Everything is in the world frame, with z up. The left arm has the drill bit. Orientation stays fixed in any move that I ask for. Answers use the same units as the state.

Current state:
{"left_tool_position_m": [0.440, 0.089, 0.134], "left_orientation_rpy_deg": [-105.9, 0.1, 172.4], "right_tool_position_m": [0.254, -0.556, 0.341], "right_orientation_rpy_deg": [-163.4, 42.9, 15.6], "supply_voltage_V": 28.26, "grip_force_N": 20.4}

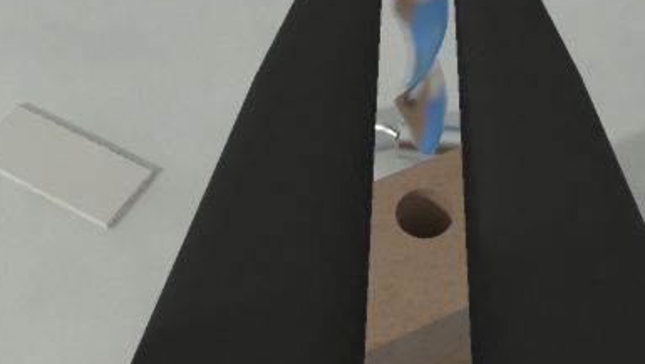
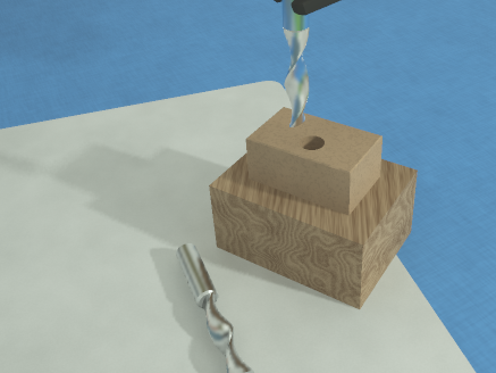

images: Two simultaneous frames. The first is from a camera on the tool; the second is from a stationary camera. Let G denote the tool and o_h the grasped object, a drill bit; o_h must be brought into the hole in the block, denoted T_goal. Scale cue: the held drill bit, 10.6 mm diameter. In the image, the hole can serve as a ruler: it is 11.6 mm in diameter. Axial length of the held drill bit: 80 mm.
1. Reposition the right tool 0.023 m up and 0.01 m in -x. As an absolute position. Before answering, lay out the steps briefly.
Now at [0.254, -0.556, 0.341]
Move by [-0.010, 0.000, 0.023]
x: 0.254 - 0.010 = 0.244
y: -0.556 + 0.000 = -0.556
z: 0.341 + 0.023 = 0.364
=> [0.244, -0.556, 0.364]
